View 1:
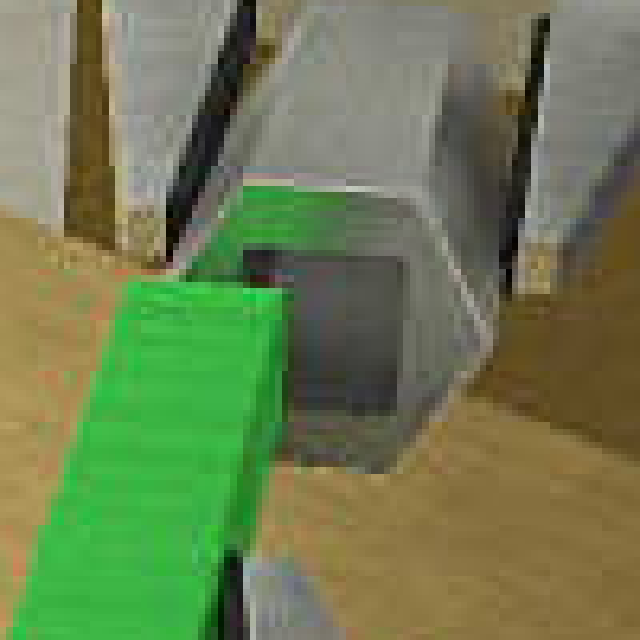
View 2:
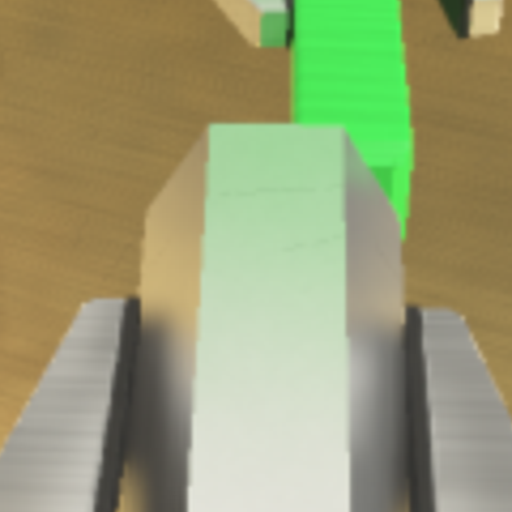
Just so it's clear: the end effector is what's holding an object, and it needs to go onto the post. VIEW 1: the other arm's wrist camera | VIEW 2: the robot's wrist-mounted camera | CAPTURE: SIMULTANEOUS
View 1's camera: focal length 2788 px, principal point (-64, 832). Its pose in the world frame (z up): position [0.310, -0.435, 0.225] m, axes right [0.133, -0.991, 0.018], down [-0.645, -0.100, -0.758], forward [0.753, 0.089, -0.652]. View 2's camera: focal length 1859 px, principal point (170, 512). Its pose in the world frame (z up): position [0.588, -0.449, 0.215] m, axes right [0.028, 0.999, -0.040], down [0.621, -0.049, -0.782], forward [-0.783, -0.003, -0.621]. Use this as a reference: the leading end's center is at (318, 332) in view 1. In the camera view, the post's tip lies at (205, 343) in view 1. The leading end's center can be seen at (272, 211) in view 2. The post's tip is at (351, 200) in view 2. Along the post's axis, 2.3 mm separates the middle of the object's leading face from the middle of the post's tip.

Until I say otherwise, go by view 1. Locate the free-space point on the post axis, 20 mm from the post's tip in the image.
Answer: (248, 191)

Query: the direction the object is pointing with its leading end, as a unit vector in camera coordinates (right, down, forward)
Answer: [-0.21, 0.50, -0.84]

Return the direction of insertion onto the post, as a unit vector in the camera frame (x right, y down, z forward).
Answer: [-0.21, 0.62, -0.76]

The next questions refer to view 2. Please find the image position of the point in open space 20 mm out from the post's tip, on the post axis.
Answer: (357, 340)

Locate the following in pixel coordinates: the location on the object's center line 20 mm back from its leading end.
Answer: (269, 385)

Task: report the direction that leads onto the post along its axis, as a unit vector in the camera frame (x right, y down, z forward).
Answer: [0.05, -0.64, 0.77]

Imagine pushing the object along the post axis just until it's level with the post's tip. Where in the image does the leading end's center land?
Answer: (273, 197)

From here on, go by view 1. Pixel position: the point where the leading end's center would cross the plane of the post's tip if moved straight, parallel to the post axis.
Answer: (314, 351)

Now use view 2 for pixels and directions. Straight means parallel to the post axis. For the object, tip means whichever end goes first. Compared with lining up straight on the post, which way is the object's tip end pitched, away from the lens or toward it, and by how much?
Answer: Toward the lens, 9°

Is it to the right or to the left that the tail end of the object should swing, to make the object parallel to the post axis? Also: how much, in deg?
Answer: 0°

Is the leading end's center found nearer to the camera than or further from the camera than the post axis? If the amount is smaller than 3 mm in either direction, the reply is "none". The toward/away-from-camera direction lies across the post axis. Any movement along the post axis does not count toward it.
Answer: none

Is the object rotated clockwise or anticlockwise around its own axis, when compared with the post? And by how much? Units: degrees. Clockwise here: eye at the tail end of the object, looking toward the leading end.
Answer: 0°

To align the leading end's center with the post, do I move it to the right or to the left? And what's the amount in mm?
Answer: Right, 6.3 mm
